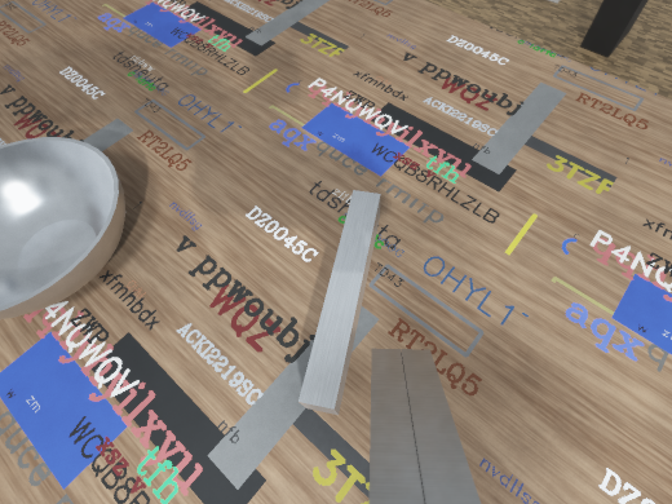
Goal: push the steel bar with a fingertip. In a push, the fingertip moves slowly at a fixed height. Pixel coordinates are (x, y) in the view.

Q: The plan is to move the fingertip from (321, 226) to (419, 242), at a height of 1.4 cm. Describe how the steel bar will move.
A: It slides, and turns clockwise by about 45° (seen from above).

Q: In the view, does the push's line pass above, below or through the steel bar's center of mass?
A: Above it

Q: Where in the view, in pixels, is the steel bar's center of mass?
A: (346, 292)

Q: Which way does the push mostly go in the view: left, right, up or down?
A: right
